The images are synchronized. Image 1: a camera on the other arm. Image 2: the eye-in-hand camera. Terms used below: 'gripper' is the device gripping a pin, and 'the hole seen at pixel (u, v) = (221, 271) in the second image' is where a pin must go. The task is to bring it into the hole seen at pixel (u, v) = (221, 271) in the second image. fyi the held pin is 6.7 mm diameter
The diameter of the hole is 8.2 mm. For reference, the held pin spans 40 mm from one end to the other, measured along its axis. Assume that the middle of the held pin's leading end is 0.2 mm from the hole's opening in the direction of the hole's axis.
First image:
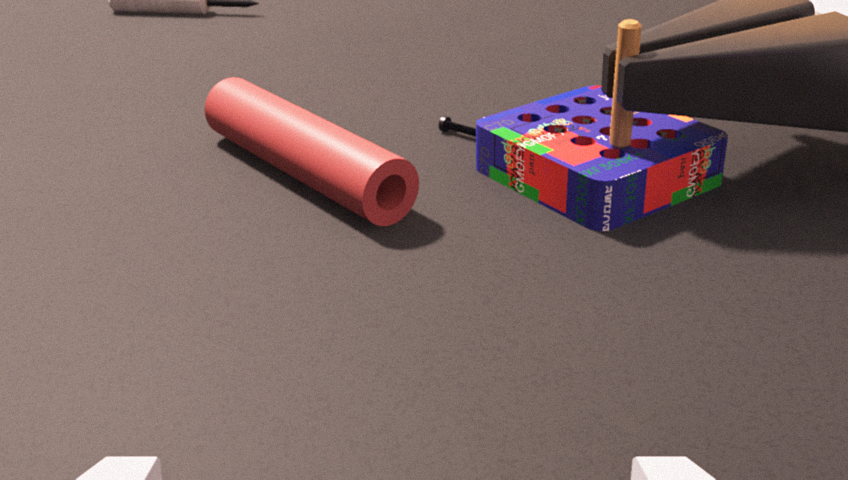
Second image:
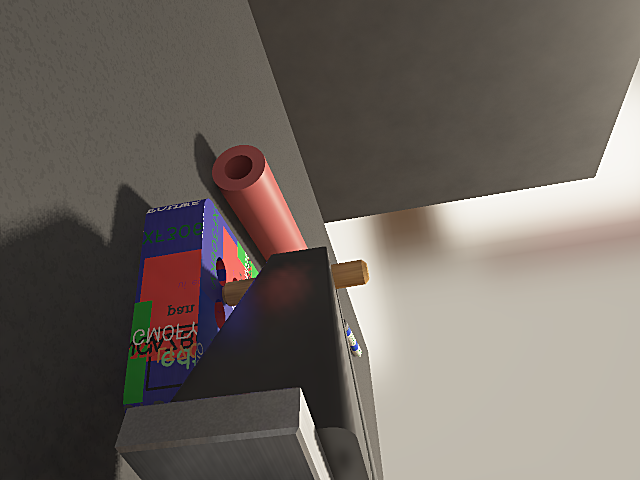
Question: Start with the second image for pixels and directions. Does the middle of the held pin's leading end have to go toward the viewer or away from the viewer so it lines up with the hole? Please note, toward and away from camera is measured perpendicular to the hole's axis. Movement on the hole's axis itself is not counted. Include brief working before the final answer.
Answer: The second image: tip at (224, 295), hole at (221, 271)
The first image: tip at (619, 145), hole at (612, 153)
Let g be the gap along the axis, d the offset away from the second image's camera, and s the offset downward in the second image
s ≈ 6.5 mm
In the second image it looks -0.1 mm out along the axis: 0.95 g + 0.32 d - 0.01 s = -0.1
In the first image it looks 2.2 mm across the axis (right is positive): -0.97 d + 0.24 s = 2.2
Solving: g = 0.2 mm, d = -0.7 mm
Final answer: away

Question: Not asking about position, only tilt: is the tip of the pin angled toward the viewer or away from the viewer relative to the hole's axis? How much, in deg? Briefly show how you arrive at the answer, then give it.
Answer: If it were straight, the pin would be seen about 72° from end-on
It's seen about 71° from end-on
Its tail end leans 72 - 71 = 1° toward the viewer, so its tip points away from the viewer
Final answer: 1° away
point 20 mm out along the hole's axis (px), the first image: (616, 92)
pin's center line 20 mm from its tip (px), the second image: (295, 283)
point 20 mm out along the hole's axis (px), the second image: (291, 260)
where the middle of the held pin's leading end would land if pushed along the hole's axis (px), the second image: (224, 295)
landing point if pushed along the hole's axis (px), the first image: (619, 146)

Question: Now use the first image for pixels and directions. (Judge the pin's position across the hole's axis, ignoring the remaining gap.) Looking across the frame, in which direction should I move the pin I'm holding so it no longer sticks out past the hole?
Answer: To the left.

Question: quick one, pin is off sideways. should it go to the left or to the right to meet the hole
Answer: to the left
